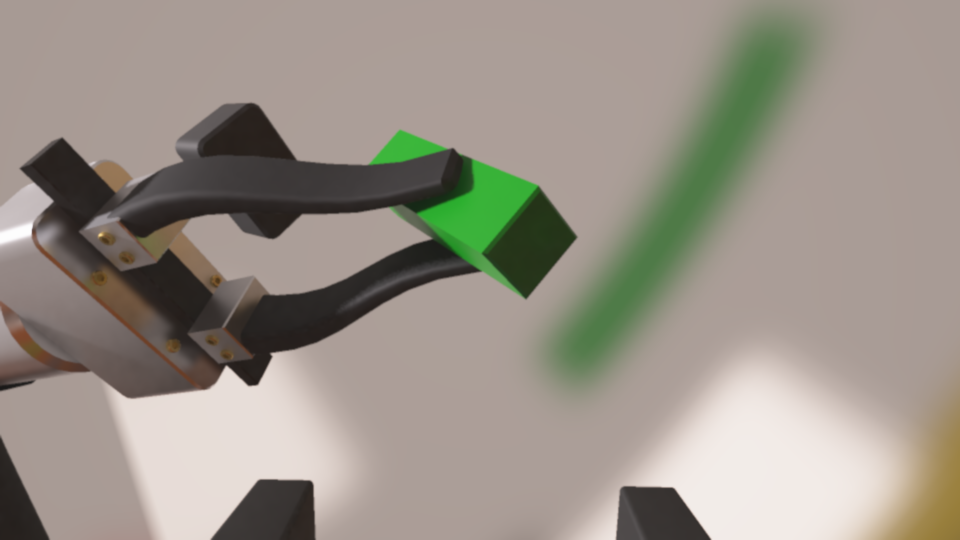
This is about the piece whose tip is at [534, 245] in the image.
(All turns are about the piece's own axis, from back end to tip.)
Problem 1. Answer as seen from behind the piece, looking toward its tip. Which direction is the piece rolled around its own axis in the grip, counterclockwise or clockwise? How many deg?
13 degrees clockwise

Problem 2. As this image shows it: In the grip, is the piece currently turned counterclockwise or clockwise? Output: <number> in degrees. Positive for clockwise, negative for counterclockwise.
-13
